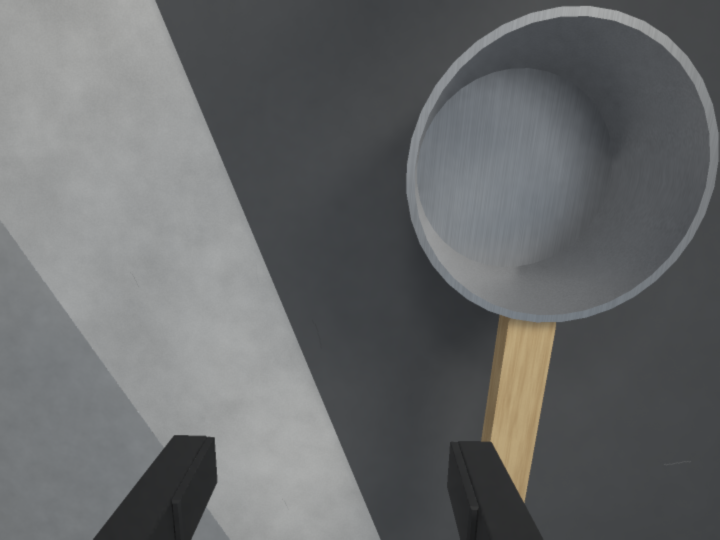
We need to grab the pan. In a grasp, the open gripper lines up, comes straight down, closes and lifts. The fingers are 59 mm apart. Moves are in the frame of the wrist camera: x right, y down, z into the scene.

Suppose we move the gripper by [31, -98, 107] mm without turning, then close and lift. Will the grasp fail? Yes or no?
No

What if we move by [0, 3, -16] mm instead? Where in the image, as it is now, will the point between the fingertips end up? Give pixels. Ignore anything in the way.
[327, 507]

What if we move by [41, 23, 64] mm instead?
[444, 450]

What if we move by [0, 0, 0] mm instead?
[332, 462]

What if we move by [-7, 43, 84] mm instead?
[326, 479]

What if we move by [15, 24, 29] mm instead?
[386, 497]

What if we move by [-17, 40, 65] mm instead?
[299, 492]

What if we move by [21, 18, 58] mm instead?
[395, 445]
